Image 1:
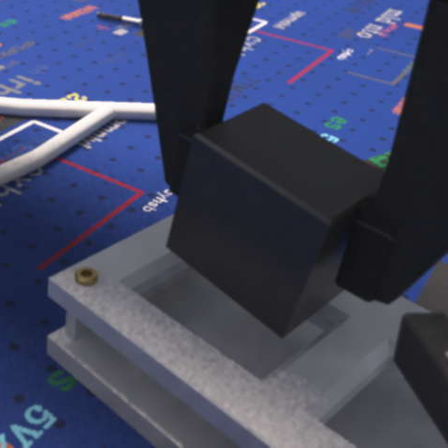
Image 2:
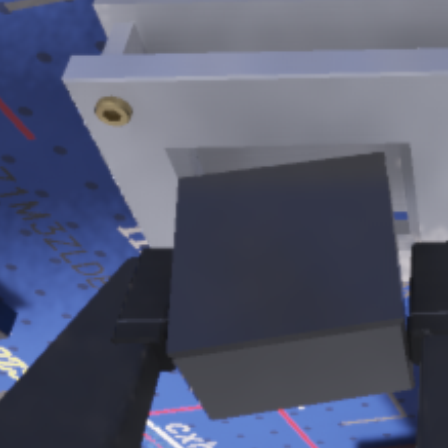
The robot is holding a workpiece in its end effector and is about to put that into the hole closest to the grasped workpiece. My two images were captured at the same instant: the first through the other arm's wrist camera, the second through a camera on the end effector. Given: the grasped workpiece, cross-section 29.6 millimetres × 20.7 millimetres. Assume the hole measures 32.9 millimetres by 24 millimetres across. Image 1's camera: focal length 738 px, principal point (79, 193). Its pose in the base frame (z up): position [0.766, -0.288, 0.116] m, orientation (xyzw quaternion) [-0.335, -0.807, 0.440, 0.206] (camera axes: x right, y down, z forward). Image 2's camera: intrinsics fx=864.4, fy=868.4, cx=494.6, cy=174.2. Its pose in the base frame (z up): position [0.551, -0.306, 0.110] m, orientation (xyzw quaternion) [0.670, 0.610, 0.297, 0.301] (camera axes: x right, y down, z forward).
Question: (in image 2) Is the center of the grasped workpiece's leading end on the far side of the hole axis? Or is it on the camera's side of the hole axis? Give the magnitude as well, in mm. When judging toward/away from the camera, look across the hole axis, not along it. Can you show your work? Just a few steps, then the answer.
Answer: Image 2: leading end at (295, 203), hole at (303, 203)
Image 1: leading end at (252, 270), hole at (231, 298)
Let g be the gap along the axis, d the offset away from image 2's camera, and s the offset to the right in image 2
s ≈ -1.3 mm
In image 2 it looks 0.2 mm out along the axis: 0.79 g + 0.61 d = 0.2
In image 1 it looks 6.3 mm out along the axis: 0.78 g - 0.43 d - 0.45 s = 6.3
Solving: g = 4.4 mm, d = -5.3 mm
So: Camera's side, 5.3 mm
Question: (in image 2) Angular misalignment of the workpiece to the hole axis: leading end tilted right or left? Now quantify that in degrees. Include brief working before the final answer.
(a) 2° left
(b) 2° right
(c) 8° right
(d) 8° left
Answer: Leading end at (295, 203)
20 mm back along its center line: (299, 316)
If it were straight, that would be at (278, 316)
The difference has a component of 21.0 px right
At about 7.28 px/mm, that's 21.0 / 7.28 = 2.9 mm
Its back end leans asin(2.9 / 20) = 8° that way, so its leading end points left
So: d
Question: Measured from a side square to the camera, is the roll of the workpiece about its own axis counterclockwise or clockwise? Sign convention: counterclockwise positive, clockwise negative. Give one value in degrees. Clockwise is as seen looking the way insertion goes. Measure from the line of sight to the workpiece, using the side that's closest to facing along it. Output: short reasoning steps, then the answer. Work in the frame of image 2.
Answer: Across its leading end, its midline runs from (201, 215) to (386, 191)
Square to the camera, that would run from (199, 207) to (386, 199)
So it's rolled about 9° counterclockwise
So: 9
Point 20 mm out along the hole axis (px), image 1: (247, 215)
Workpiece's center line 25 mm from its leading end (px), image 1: (287, 172)
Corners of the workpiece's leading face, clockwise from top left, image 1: (169, 249), (229, 214), (338, 292), (280, 337)
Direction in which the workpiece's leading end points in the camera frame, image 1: [-0.10, 0.77, 0.63]
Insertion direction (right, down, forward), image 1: [-0.04, 0.85, 0.53]
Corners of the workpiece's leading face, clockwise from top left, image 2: (184, 176), (380, 151), (391, 226), (217, 250)
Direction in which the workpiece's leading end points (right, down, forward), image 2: [-0.17, -0.78, 0.61]
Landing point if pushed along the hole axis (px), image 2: (298, 181)
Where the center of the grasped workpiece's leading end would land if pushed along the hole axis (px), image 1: (249, 287)
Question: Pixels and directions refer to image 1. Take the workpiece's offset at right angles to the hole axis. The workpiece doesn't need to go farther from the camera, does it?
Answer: No, it doesn't.
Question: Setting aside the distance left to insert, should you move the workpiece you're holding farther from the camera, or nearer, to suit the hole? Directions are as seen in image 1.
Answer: Nearer
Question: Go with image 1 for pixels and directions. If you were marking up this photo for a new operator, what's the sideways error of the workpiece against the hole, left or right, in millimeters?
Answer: Right, 3.0 mm
